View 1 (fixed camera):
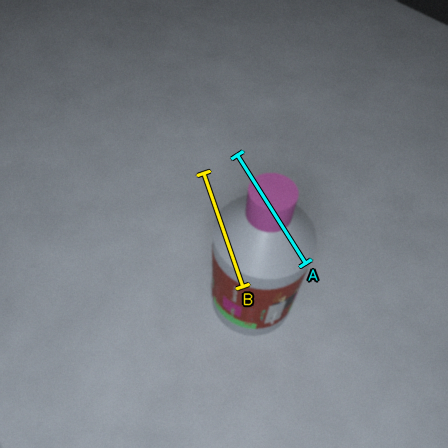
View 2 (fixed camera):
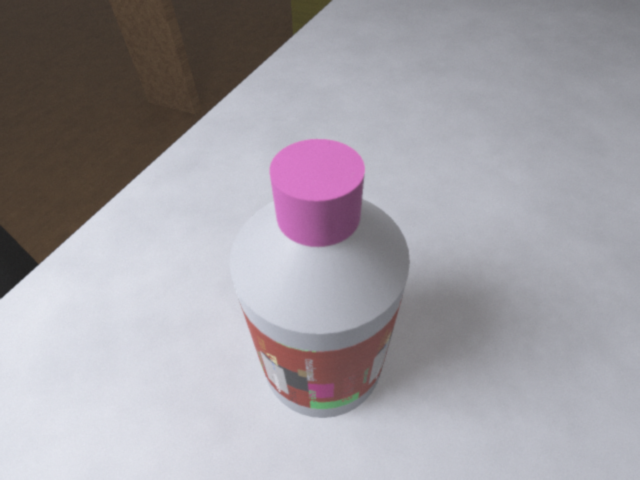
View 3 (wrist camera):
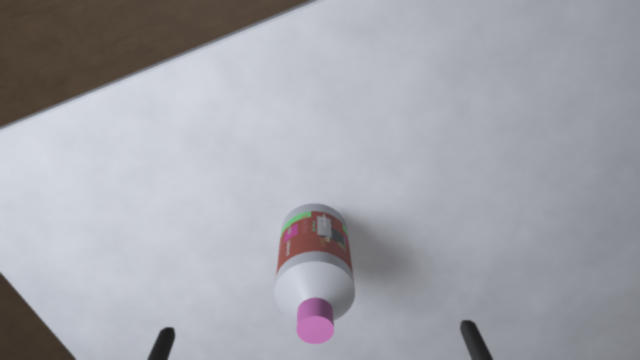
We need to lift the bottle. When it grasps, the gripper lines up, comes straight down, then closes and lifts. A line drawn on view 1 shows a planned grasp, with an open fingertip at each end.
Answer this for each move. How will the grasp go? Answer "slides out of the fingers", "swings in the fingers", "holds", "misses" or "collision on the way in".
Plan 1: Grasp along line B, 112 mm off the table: misses
